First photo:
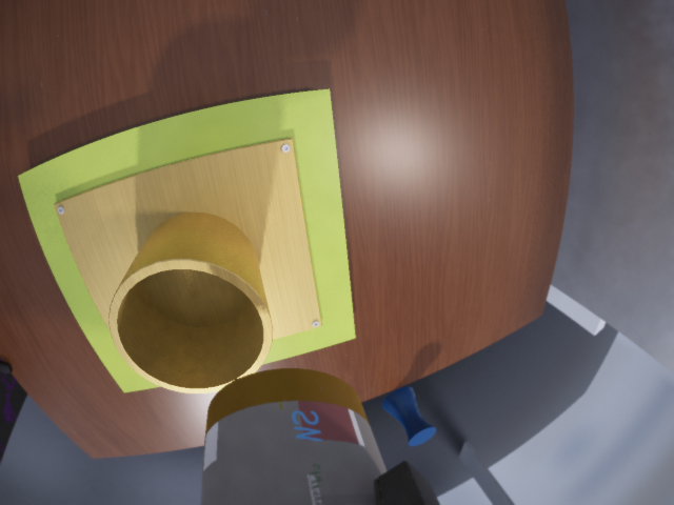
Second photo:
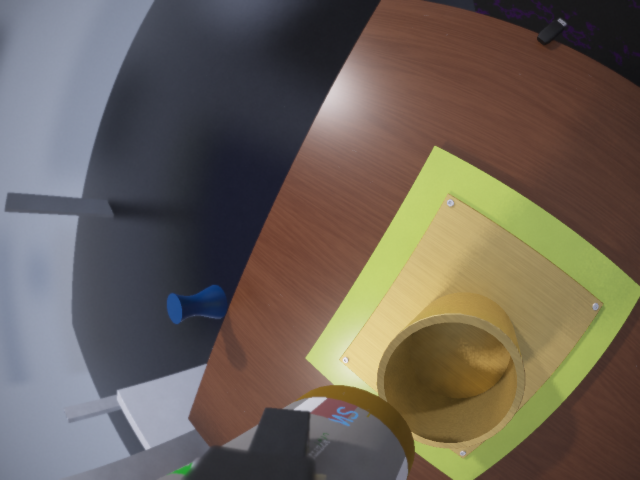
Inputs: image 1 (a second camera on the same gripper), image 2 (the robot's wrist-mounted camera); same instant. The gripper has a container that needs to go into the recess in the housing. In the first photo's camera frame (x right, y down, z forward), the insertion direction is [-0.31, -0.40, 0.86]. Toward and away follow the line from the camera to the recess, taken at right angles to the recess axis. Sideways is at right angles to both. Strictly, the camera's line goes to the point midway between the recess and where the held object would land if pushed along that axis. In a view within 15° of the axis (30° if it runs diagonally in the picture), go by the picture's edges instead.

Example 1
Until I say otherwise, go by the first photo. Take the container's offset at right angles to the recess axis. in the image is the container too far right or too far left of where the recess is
too far right
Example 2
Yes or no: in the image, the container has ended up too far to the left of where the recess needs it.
No
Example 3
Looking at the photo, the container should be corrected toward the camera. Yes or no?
Yes
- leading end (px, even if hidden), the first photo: (285, 417)
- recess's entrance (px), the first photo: (189, 337)
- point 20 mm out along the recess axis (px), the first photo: (186, 367)
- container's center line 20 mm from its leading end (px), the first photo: (290, 458)
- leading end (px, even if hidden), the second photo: (348, 443)
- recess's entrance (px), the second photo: (448, 388)
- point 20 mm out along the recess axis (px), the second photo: (441, 406)
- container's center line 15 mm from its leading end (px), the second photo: (334, 459)
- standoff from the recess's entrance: 40.9 mm
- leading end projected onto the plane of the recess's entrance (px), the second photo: (380, 404)
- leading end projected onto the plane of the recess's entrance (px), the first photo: (269, 353)
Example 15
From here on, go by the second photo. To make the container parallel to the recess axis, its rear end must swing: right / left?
left
